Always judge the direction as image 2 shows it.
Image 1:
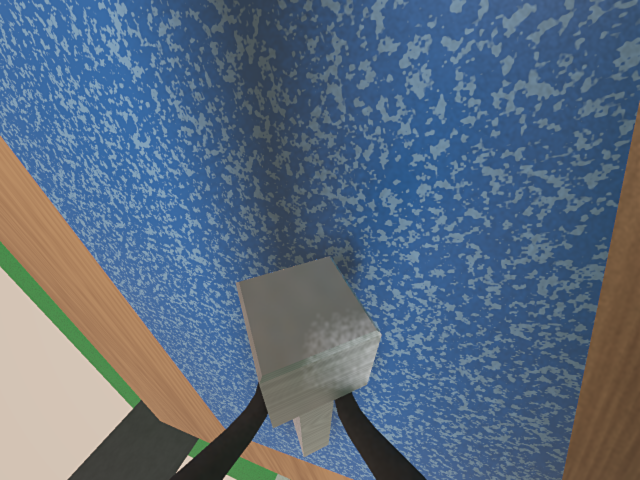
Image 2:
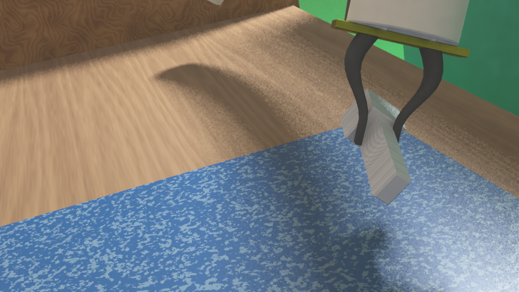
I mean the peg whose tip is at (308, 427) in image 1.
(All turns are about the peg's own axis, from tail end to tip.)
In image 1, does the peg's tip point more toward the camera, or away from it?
away
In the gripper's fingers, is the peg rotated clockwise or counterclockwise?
clockwise
